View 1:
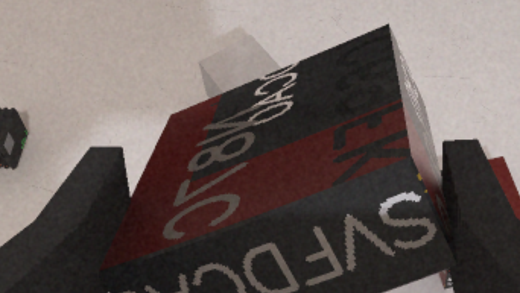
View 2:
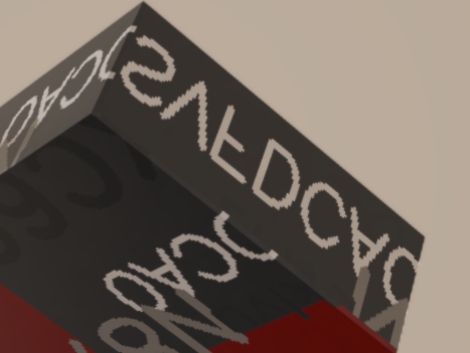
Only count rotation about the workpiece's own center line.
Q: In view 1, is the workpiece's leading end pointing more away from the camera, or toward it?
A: Away

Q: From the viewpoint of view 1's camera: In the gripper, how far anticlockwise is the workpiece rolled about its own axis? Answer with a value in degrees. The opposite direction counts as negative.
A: 22

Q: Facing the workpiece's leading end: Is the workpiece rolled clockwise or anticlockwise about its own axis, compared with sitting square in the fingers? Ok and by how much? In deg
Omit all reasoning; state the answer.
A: 22° clockwise
